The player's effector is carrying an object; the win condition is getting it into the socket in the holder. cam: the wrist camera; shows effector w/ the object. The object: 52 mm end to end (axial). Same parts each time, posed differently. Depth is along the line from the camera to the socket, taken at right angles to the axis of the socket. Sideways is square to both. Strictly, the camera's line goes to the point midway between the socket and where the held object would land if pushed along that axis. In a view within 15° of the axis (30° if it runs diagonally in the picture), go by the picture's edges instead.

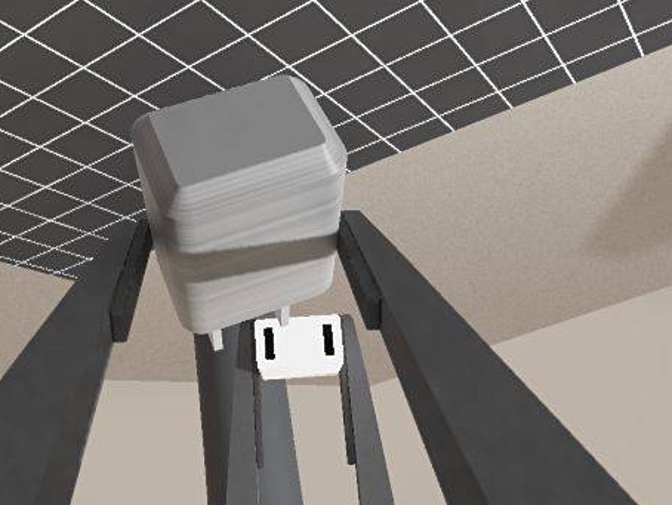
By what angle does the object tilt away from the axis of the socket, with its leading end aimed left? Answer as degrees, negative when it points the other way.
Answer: 2
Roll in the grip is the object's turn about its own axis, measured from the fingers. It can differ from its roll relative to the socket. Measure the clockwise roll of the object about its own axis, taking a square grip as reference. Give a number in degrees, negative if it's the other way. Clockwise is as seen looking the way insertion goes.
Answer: -18
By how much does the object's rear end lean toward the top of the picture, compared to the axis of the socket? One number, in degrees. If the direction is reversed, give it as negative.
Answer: 19
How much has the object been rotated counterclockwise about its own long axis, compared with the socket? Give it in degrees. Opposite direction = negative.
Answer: 18
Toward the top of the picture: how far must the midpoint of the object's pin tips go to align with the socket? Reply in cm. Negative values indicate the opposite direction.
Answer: 0.07
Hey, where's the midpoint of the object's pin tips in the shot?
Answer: [246, 324]
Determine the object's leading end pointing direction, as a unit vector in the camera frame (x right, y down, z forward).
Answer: [0.04, 0.60, 0.80]

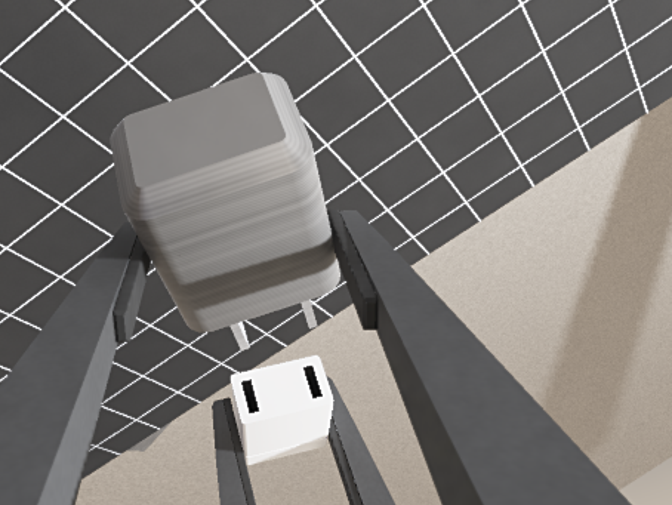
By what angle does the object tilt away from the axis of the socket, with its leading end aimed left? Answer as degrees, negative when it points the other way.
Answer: -11
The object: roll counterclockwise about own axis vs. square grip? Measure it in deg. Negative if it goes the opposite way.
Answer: 11
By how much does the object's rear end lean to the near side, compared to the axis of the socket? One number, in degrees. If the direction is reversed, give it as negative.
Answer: -1
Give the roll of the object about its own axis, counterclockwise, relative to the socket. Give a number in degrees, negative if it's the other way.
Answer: 0
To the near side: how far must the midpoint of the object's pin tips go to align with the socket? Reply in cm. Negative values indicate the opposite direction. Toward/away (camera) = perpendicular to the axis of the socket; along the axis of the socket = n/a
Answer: 0.41
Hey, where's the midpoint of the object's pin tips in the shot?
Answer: [275, 324]
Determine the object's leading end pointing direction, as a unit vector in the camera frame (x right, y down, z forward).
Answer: [0.23, 0.60, 0.77]

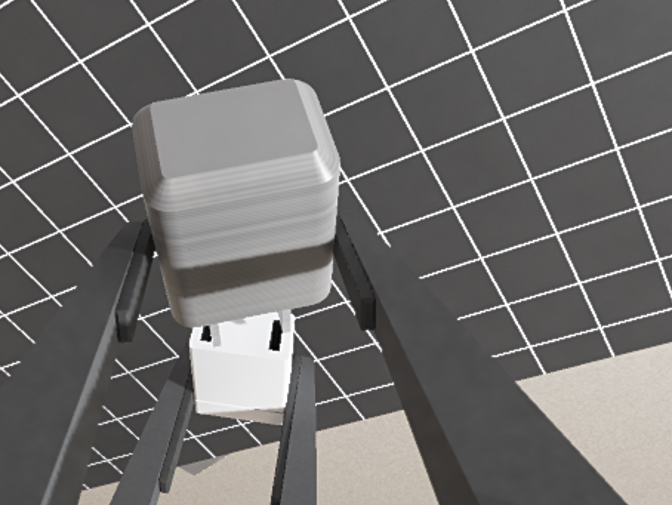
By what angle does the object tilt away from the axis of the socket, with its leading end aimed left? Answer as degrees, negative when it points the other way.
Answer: -2
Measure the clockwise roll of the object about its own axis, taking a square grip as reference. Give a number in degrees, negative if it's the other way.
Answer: -9
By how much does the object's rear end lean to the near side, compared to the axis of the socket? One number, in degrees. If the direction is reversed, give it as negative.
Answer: 7
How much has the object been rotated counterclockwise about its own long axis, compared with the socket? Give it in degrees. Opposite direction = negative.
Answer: 20
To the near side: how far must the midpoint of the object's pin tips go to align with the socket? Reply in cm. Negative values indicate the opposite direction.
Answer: -0.14
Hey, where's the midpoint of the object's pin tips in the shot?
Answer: [249, 325]
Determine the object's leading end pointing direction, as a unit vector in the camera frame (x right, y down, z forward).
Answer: [0.06, 0.61, 0.79]

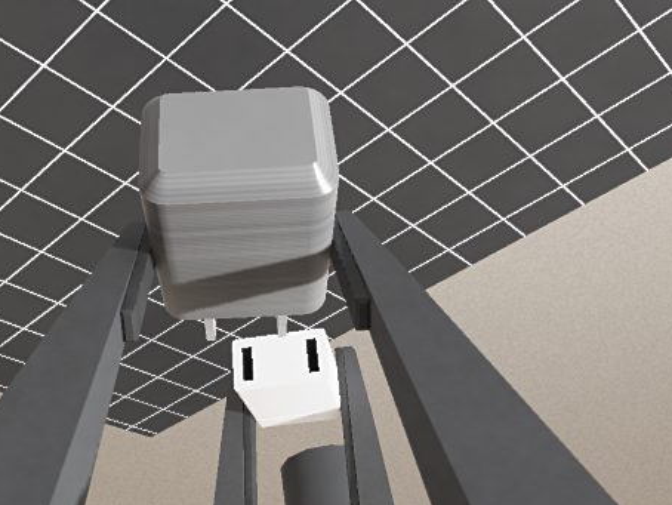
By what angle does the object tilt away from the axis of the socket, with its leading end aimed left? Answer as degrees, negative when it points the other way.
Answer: 12
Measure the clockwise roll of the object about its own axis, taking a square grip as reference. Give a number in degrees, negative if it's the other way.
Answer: 0
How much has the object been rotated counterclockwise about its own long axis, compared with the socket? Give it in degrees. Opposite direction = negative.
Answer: 0
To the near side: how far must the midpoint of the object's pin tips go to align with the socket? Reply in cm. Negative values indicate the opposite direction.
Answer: 0.37
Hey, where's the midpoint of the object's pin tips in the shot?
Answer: [245, 324]
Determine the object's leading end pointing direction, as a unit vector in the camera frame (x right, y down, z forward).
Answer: [0.04, 0.60, 0.80]

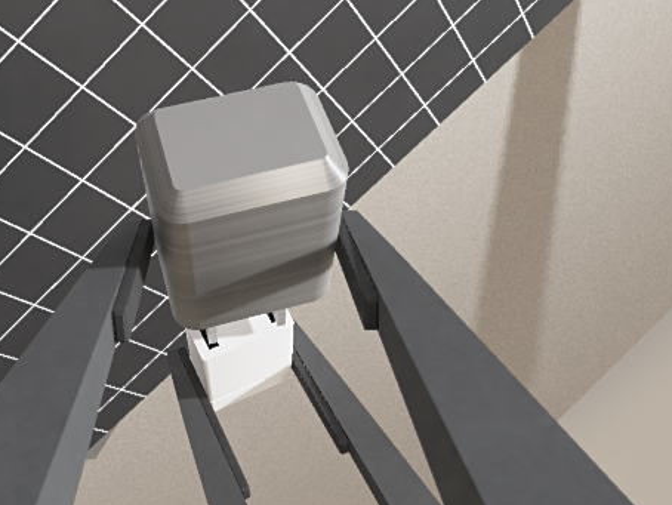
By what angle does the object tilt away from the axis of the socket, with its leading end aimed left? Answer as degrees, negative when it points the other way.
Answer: 1
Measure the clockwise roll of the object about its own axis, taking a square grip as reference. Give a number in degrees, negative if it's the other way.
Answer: -13
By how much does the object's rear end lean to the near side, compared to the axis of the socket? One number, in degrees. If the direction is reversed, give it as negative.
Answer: 2
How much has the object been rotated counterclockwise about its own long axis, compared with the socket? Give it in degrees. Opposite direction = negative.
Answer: -9
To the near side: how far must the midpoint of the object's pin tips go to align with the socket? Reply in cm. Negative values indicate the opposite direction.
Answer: -0.15
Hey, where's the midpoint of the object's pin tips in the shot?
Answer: [243, 320]
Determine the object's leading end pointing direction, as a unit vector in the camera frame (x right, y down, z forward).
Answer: [0.02, 0.57, 0.82]

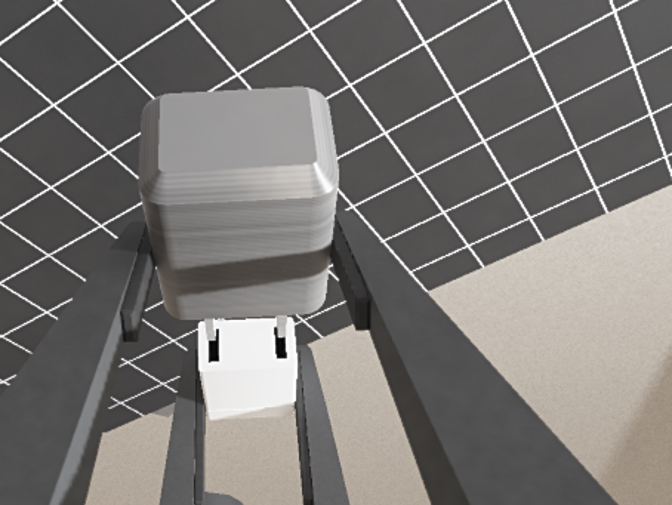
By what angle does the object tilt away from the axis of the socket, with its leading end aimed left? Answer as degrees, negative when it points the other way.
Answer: 0
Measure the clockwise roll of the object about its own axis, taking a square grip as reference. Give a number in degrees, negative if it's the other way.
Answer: 0
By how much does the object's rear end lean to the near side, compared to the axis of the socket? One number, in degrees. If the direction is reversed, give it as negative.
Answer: 0
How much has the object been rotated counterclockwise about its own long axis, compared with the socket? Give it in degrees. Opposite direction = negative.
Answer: 0
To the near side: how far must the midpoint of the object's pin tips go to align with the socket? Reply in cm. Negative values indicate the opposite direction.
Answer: 0.00
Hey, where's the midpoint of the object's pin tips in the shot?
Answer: [245, 324]
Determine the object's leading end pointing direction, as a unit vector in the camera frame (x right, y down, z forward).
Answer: [0.04, 0.60, 0.80]

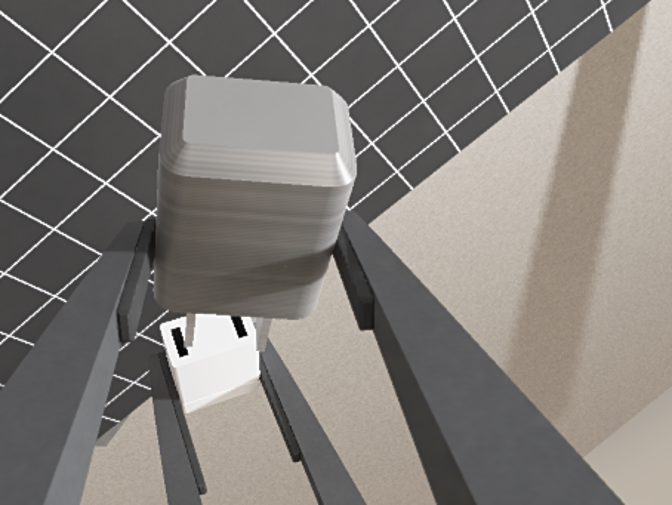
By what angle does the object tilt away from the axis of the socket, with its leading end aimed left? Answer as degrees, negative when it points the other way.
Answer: 8
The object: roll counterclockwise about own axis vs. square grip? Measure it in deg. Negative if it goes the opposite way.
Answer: -2
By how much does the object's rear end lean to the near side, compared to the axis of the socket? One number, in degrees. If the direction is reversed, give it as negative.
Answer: -4
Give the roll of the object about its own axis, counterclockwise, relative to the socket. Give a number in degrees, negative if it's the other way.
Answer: -19
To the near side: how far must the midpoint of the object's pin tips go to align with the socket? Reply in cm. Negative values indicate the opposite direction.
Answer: -1.07
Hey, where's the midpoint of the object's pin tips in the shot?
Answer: [224, 335]
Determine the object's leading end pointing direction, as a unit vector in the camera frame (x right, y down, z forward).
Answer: [-0.09, 0.67, 0.73]

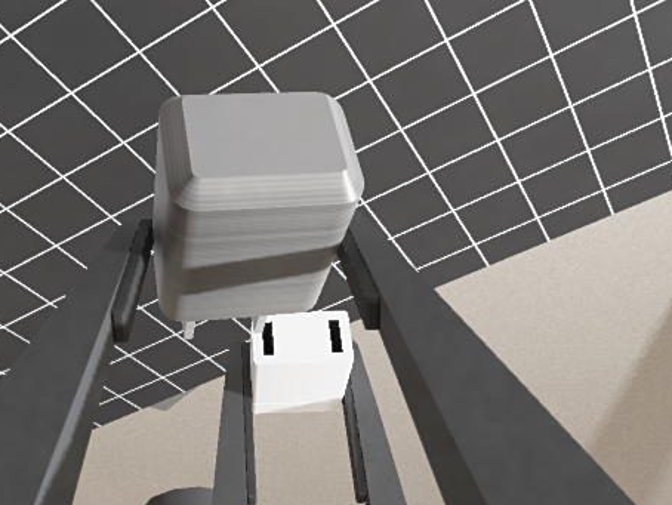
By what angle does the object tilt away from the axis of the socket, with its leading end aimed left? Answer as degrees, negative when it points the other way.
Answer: 7
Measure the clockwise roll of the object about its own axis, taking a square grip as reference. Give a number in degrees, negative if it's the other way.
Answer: -6
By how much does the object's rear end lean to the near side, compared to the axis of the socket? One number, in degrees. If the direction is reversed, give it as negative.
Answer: 1
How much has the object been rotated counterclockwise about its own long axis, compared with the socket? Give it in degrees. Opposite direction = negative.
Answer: 6
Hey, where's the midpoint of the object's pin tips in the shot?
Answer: [220, 321]
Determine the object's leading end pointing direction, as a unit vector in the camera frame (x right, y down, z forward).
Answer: [-0.11, 0.58, 0.81]
